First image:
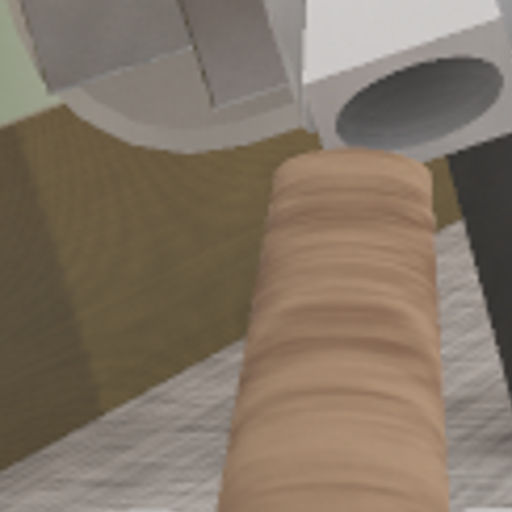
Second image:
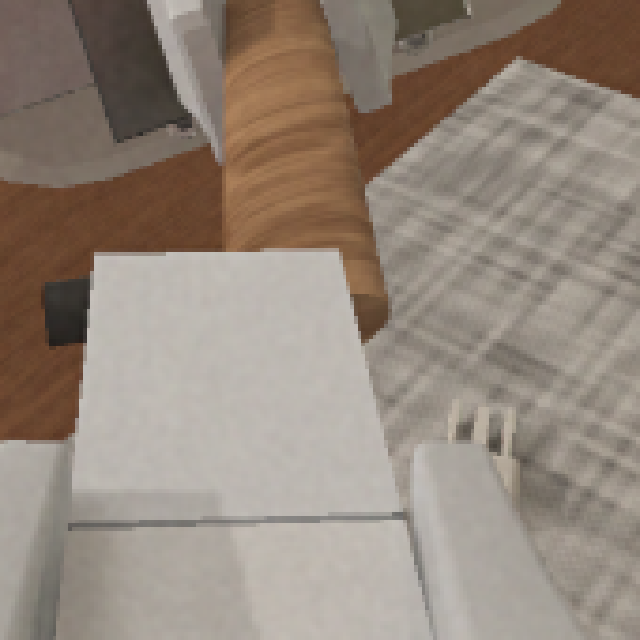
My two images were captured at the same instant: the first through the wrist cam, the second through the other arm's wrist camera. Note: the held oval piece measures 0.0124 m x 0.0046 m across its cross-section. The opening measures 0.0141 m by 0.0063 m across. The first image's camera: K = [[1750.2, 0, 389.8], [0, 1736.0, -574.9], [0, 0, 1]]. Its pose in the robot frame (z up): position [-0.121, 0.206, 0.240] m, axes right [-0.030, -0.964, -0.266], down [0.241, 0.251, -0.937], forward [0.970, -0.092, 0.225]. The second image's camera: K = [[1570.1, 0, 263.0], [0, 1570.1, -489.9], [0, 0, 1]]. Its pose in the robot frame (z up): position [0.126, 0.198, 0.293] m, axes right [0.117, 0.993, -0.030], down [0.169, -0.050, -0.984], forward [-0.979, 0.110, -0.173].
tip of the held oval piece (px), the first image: x=352, y=177
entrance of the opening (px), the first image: x=419, y=104
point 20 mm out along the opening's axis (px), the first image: x=434, y=203
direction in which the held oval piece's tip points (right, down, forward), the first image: [0.00, 0.04, 1.00]
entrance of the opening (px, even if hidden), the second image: x=216, y=318
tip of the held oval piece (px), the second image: x=308, y=335
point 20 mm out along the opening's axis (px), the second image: x=209, y=198
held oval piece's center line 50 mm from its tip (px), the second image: x=281, y=86
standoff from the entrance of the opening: 3 mm
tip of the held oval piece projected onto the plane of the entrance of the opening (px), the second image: x=311, y=356
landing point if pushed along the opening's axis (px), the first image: x=352, y=163
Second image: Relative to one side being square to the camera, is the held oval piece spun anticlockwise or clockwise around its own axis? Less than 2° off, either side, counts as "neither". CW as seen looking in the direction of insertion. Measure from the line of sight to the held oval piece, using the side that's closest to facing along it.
clockwise
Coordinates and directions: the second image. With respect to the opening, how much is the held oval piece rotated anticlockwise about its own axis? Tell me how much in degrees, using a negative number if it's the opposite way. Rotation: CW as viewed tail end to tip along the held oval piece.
-19
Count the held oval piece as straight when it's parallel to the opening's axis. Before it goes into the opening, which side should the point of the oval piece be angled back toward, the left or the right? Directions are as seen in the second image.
It should be angled back toward the right.
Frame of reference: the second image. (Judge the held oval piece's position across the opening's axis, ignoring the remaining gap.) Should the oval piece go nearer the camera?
Yes
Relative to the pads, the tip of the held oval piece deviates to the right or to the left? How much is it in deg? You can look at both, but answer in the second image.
left, 2°
